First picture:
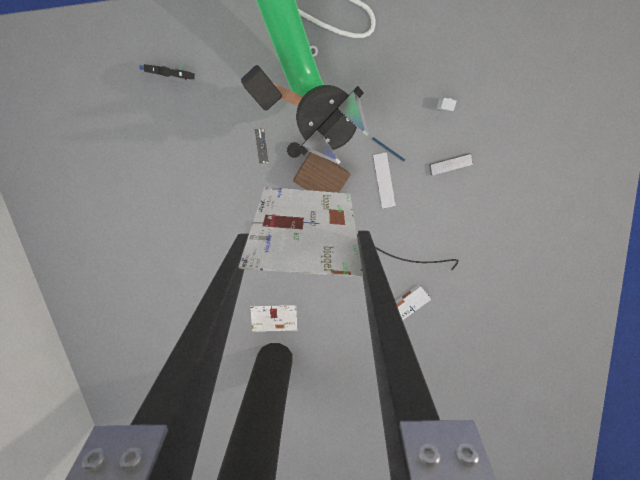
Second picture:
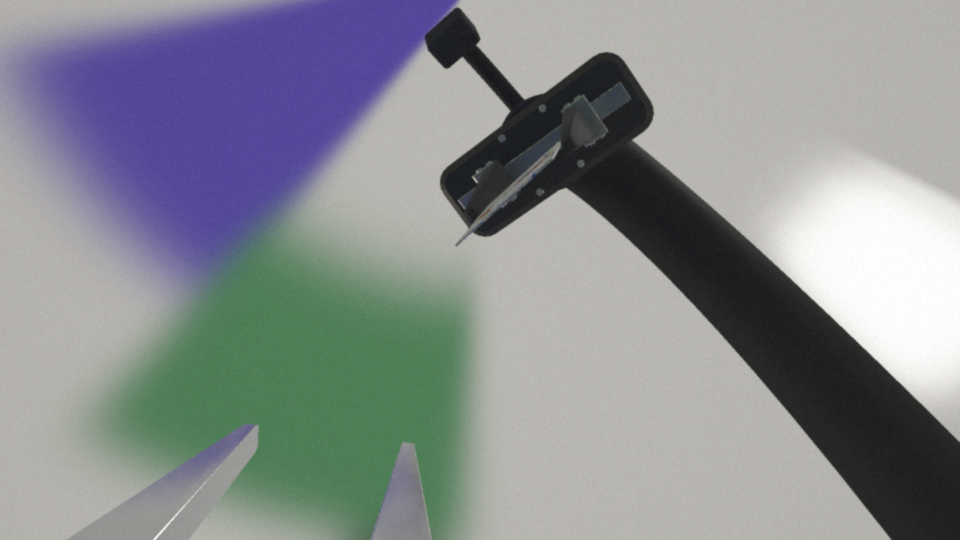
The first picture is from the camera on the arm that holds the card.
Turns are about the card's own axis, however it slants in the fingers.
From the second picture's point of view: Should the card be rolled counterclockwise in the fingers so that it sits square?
No
